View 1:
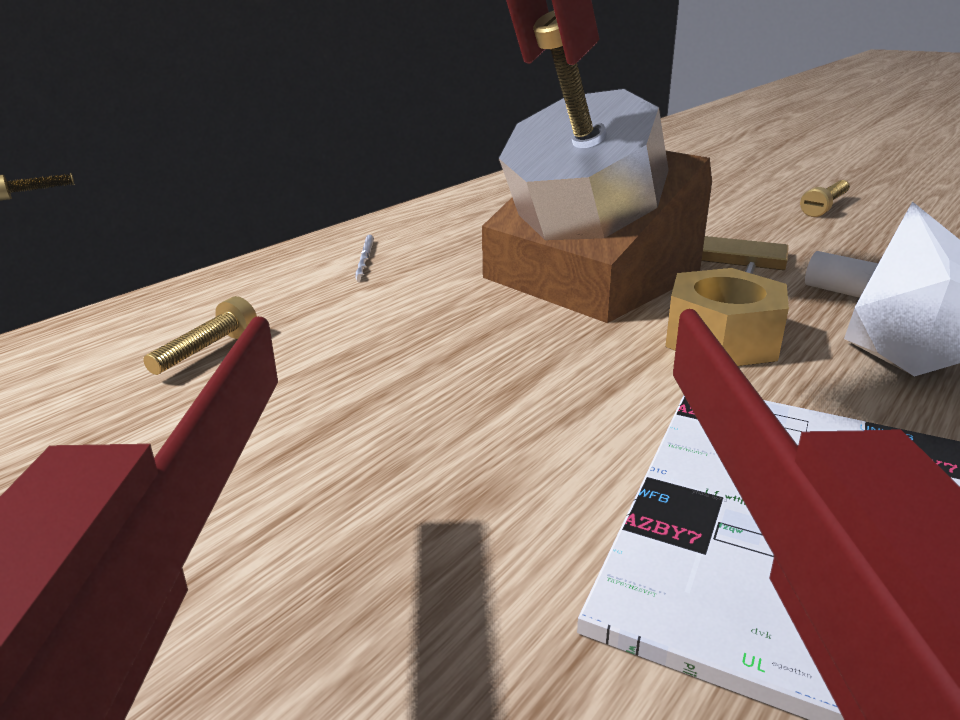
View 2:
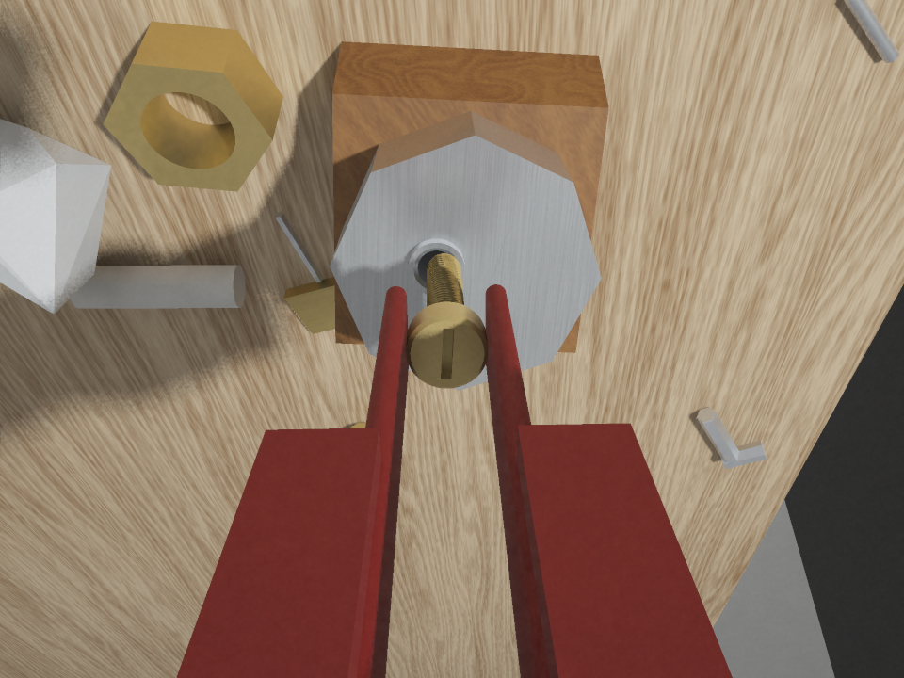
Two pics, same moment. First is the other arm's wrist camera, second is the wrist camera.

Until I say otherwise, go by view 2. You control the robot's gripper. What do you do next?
Shift the grasped bolt 1.7 mm left. Then slide it straight in.

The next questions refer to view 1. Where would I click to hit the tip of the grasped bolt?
[583, 131]

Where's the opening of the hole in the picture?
[587, 131]

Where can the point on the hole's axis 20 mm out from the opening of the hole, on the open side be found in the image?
[576, 83]

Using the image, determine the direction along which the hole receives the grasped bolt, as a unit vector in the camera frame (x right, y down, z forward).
[0.32, 0.66, 0.69]

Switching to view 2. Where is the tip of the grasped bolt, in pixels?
[443, 268]

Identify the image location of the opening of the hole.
[436, 269]

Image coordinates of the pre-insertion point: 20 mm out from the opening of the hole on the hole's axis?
[436, 304]

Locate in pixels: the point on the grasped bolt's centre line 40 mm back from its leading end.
[446, 343]

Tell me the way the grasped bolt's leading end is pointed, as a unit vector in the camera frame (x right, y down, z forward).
[-0.02, -0.43, 0.90]

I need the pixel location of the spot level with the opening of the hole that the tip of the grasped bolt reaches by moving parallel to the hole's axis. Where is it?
[443, 268]

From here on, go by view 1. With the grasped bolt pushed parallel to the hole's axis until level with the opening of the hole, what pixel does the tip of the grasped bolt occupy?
[583, 131]

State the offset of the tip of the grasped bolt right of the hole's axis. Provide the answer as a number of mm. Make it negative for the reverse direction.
-1.5
